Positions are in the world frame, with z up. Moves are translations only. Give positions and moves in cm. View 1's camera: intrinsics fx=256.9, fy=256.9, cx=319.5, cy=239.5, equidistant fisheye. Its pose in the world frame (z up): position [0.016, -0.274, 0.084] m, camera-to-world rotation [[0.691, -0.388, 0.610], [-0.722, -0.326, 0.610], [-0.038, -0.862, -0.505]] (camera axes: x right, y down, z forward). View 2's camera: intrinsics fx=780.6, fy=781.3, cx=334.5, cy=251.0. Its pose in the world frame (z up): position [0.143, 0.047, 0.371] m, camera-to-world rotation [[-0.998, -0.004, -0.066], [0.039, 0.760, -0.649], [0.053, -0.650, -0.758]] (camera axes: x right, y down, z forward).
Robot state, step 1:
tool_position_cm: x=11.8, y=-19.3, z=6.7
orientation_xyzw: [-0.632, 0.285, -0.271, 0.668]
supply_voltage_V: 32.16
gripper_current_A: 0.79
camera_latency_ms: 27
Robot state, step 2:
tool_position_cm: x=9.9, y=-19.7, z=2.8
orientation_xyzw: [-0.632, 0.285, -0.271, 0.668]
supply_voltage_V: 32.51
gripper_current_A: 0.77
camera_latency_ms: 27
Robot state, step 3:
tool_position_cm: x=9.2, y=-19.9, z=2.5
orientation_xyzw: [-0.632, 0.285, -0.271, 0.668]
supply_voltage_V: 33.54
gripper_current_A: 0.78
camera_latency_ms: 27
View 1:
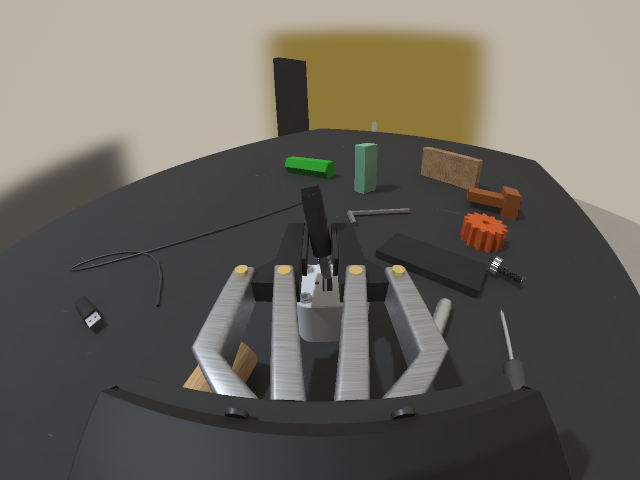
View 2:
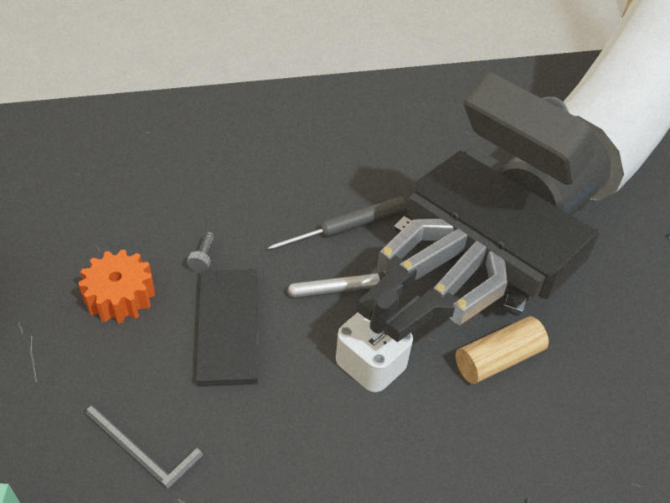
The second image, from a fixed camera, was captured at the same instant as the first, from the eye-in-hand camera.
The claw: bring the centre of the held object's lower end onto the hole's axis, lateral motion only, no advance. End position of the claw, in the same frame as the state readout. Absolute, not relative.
x=9.2, y=-19.9, z=2.5
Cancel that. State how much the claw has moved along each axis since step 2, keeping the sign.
x=-0.7, y=-0.2, z=-0.3
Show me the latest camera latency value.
27 ms
